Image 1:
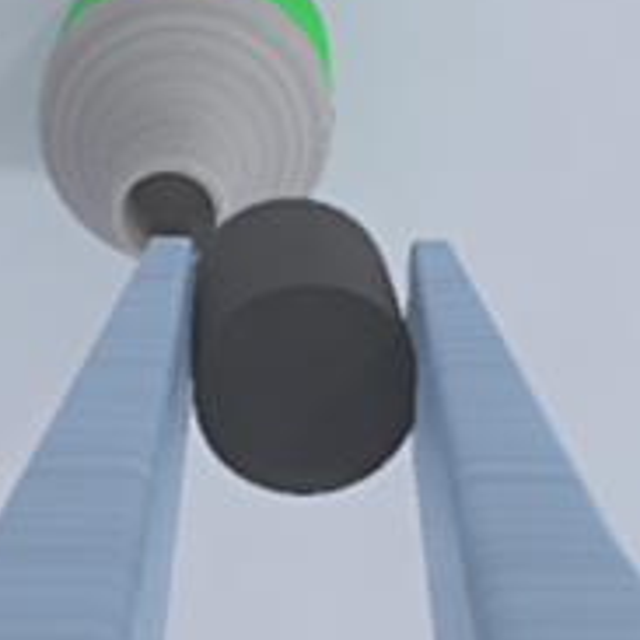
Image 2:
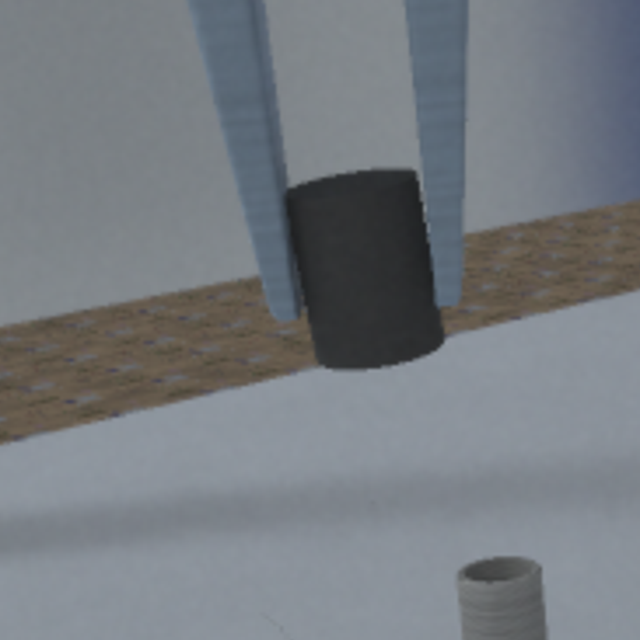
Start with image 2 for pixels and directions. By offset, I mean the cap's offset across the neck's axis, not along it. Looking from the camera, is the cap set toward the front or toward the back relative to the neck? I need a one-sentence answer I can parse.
It is set toward the front.

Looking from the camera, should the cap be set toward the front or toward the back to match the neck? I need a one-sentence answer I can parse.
It should be set toward the back.

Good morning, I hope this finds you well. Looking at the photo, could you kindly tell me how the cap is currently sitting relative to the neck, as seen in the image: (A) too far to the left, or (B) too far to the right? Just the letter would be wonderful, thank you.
A

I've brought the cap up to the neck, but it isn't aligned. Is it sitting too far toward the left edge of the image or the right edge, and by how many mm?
The left edge, 15.3 mm

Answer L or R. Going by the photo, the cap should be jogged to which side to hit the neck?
R

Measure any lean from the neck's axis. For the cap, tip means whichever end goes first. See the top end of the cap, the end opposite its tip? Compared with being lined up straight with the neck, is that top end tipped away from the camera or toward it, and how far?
Toward the camera, 3 degrees.

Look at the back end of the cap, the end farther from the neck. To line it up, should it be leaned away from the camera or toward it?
Away

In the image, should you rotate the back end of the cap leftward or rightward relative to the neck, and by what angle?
Rightward, 4°

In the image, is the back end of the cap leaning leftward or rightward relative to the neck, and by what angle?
Leftward, 4°
